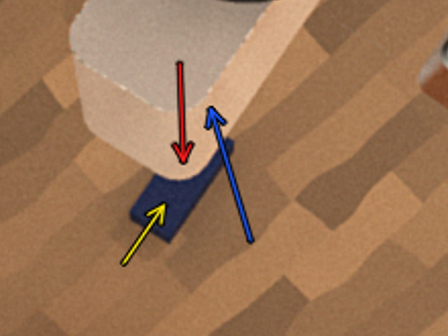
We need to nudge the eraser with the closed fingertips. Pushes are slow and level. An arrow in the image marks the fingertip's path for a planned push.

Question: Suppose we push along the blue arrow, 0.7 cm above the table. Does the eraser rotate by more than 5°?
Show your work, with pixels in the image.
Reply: The push goes from (250, 240) to (211, 109).
In the image, it goes mostly up.
The center of mass is at (182, 180).
The push's line passes right of the center of mass.
Pushing up, right of the center of mass, turns it counterclockwise.
Answer: Yes
